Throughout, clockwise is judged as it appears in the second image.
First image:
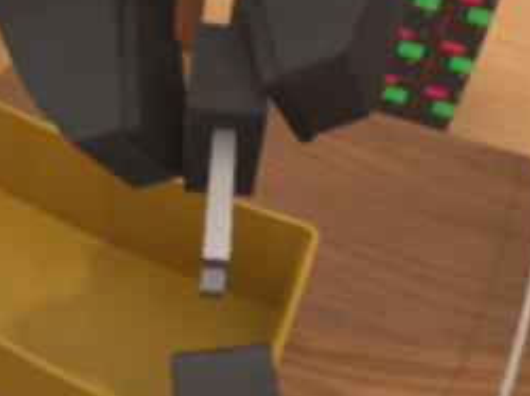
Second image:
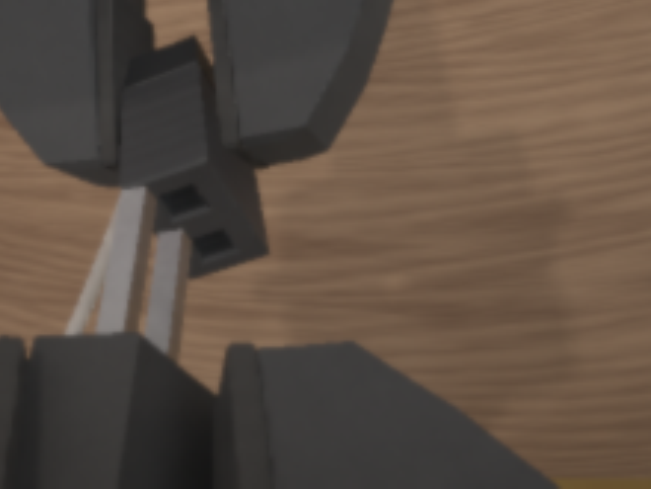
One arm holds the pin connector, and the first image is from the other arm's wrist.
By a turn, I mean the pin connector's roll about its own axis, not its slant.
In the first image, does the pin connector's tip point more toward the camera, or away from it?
Toward

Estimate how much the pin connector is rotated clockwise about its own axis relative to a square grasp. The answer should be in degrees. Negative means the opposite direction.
-27
